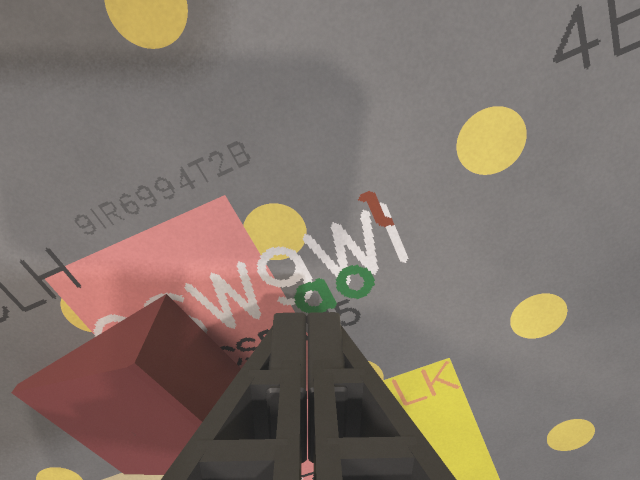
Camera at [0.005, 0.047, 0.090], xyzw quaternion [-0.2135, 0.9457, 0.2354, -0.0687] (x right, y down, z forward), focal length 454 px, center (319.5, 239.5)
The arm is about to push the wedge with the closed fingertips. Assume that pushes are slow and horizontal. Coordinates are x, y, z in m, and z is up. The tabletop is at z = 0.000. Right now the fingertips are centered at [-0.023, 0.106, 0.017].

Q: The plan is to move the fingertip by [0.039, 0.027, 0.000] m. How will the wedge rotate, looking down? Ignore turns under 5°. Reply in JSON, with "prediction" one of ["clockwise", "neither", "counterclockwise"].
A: {"prediction": "counterclockwise"}
